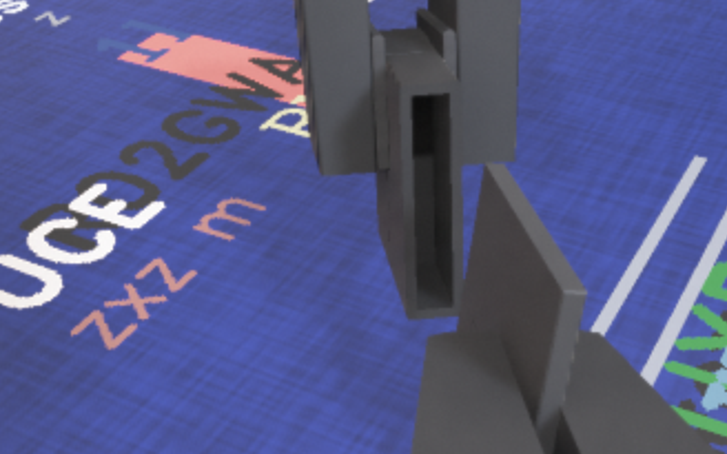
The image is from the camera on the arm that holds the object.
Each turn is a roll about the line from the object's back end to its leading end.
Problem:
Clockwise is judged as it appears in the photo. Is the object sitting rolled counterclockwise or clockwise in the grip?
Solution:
clockwise
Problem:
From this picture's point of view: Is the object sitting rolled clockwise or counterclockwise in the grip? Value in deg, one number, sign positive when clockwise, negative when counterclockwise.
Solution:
+7
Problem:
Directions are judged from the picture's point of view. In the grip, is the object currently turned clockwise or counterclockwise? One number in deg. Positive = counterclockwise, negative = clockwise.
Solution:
-7
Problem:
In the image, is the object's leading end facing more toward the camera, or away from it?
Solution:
away
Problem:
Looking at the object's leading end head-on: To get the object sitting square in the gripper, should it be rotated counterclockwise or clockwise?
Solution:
clockwise
